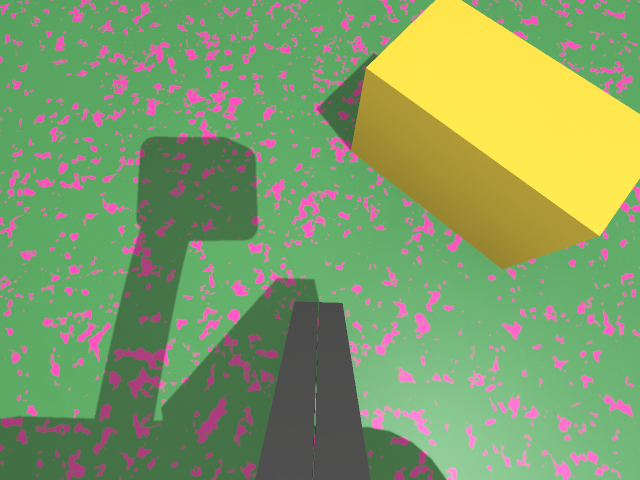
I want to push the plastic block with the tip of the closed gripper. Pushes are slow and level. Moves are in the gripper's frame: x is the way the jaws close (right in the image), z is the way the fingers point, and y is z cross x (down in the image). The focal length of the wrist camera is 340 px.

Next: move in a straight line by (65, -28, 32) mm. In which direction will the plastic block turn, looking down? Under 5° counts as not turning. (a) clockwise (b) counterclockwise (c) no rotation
b

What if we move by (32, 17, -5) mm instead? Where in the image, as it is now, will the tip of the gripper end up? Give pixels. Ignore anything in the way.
(435, 383)
